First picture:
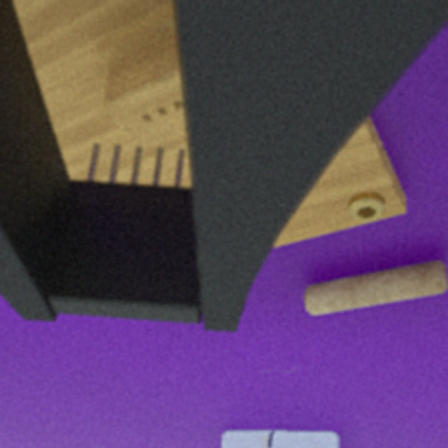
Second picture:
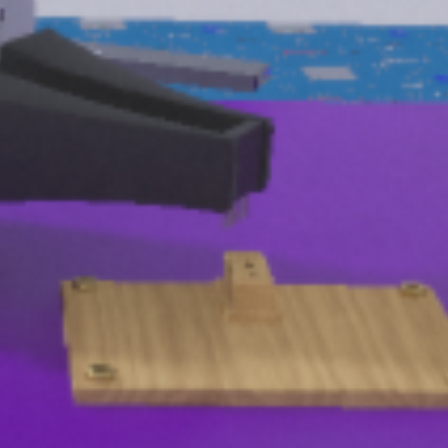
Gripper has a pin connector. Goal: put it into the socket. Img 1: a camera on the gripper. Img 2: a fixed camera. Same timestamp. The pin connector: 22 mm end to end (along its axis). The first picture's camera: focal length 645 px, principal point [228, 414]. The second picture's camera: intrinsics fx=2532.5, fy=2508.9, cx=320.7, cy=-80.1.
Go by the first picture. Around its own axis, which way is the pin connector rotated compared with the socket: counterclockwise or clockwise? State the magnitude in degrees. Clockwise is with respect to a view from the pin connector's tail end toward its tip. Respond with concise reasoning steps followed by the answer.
Across its tip, its midline runs from [94, 145] to [206, 152]
Matched to the socket, that would run from [106, 165] to [198, 131]
So it's rolled about 30° clockwise
So: 30 degrees clockwise

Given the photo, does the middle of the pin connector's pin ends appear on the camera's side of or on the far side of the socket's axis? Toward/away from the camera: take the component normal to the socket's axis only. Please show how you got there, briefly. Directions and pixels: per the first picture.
The first picture: tip at [150, 148], socket at [186, 102]
The second picture: tip at [234, 223], socket at [249, 265]
Let g be the gap along the axis, d the offset away from the first picture's camera, and s the offset to the right in the first picture
s ≈ -3.6 mm
In the first picture it looks 5.6 mm out along the axis: 0.7 g + 0.71 d + 0.02 s = 5.6
In the second picture it looks 9.2 mm out along the axis: 0.95 g - 0.16 d + 0.26 s = 9.2
Solving: g = 10.3 mm, d = -2.2 mm
So: camera's side
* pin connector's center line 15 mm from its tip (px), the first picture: [133, 256]
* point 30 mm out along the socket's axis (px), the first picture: [161, 308]
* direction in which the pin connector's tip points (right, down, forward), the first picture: [0.08, -0.94, 0.34]
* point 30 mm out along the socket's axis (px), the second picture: [257, 137]
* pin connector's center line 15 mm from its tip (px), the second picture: [238, 158]
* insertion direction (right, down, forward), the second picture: [-0.07, 0.98, 0.17]
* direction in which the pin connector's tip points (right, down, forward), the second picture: [-0.07, 0.98, 0.18]
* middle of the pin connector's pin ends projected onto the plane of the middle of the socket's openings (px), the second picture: [232, 267]
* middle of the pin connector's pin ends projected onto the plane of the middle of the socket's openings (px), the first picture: [159, 83]
